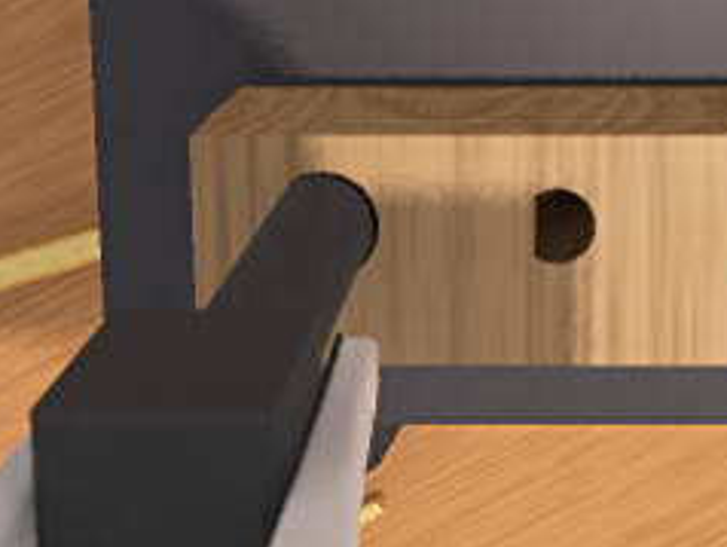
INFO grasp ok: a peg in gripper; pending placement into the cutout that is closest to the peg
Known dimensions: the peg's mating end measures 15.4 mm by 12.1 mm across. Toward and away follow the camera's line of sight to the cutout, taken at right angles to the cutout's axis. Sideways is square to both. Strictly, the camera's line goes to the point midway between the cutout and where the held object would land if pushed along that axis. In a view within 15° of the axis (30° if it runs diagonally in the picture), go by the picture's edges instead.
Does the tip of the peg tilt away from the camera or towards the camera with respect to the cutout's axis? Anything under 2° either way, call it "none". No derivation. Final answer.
none

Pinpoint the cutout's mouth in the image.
(323, 226)

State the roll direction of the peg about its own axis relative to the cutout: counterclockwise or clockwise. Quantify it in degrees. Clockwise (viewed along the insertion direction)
0°

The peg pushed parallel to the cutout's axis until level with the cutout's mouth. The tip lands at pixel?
(320, 225)

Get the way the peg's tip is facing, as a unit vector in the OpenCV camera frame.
[0.00, -0.14, 0.99]

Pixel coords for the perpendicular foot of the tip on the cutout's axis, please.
(322, 226)

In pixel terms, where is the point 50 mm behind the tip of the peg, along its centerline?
(242, 366)
